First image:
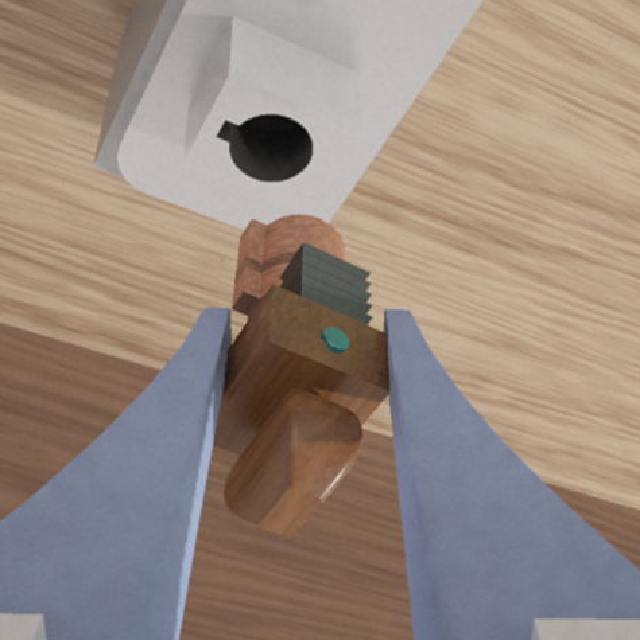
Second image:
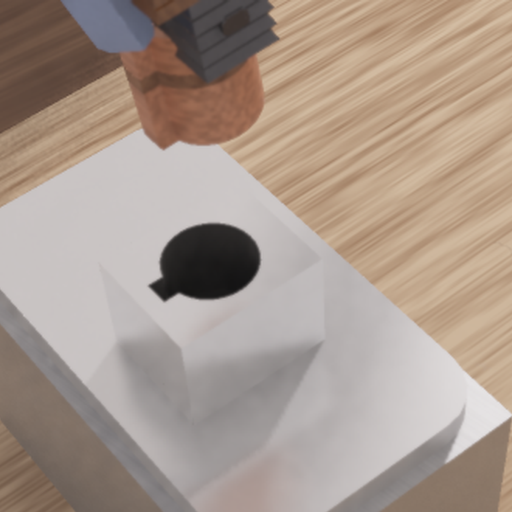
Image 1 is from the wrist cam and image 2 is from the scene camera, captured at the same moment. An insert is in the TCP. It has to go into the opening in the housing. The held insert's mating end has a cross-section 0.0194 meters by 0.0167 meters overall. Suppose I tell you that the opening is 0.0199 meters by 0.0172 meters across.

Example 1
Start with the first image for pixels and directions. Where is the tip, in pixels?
(299, 249)
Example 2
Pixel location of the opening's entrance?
(271, 149)
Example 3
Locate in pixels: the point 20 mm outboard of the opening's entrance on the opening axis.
(270, 212)
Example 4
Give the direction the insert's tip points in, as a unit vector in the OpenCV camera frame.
[0.00, -0.66, 0.75]
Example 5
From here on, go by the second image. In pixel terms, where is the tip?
(212, 108)
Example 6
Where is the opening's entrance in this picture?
(210, 260)
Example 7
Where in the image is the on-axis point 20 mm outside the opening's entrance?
(199, 177)
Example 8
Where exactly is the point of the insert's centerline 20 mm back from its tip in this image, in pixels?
(186, 5)
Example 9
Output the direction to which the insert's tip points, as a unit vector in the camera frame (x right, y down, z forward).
[0.15, 0.59, 0.79]
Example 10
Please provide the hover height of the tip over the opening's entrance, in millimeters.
30 mm
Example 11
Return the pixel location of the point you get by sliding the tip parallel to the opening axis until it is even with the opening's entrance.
(226, 239)
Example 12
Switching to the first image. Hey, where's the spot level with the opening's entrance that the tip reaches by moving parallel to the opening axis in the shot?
(297, 150)
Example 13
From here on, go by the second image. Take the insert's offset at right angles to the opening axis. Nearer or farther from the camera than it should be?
farther
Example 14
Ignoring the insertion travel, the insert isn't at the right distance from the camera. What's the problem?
It's too far from the camera.
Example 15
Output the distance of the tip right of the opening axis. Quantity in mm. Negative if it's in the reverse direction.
3
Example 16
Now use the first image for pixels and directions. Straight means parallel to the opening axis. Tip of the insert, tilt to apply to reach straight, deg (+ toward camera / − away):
5°
